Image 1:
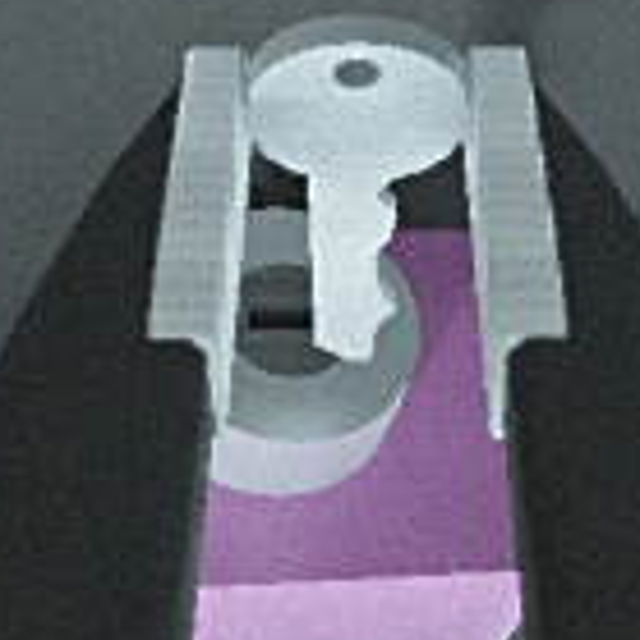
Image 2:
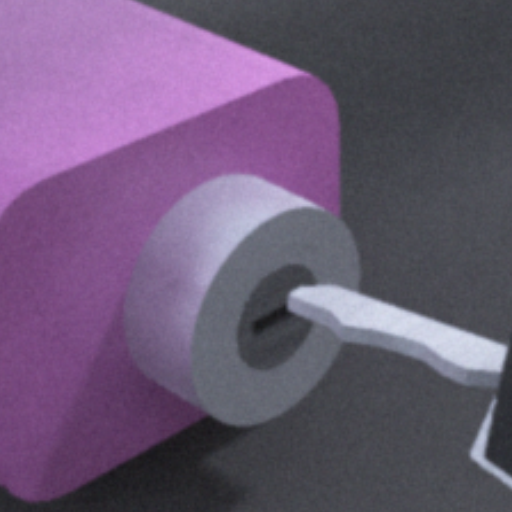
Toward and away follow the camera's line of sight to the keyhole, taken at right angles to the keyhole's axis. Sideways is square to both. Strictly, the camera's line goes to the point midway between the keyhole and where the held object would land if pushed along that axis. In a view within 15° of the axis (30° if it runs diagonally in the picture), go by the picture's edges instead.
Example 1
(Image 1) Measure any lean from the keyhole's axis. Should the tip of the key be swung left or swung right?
It should be swung left.
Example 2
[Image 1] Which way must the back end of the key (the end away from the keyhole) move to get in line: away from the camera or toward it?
Away from the camera
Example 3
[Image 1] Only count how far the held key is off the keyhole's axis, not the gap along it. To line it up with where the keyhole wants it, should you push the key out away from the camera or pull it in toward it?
Push out
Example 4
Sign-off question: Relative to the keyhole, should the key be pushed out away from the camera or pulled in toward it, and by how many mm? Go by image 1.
Out away from the camera, 6.0 mm
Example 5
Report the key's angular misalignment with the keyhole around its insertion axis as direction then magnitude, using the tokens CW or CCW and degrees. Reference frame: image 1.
CW 7
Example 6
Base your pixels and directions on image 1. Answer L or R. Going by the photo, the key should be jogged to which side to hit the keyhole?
L
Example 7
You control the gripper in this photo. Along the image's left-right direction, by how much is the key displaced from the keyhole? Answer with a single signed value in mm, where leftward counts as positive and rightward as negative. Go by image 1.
-8.1 mm
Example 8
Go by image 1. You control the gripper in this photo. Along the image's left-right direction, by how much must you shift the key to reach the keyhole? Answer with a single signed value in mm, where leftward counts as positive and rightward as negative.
+8.1 mm
